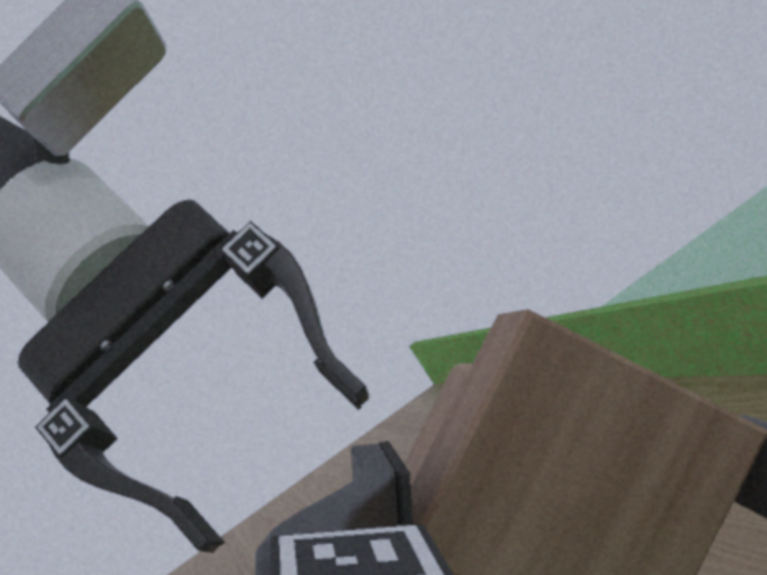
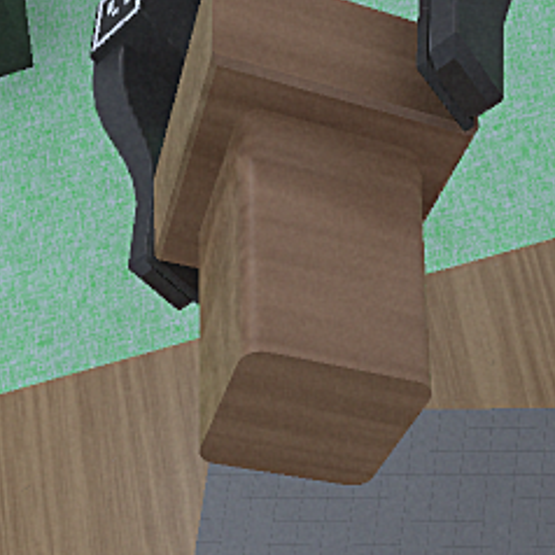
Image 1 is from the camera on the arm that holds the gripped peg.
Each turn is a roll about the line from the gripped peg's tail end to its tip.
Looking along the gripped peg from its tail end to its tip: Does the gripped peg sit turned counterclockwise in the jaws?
No
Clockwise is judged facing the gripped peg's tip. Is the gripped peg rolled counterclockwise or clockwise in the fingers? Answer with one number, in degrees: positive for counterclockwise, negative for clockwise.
31
